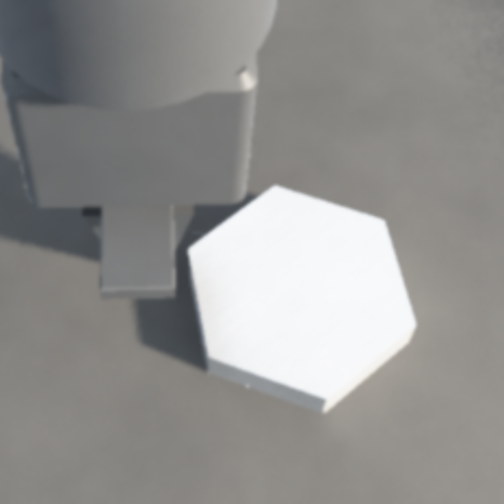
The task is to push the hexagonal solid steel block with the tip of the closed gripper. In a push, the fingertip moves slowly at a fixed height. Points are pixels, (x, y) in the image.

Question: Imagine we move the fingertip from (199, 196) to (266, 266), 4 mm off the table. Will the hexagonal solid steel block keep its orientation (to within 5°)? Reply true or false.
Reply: true
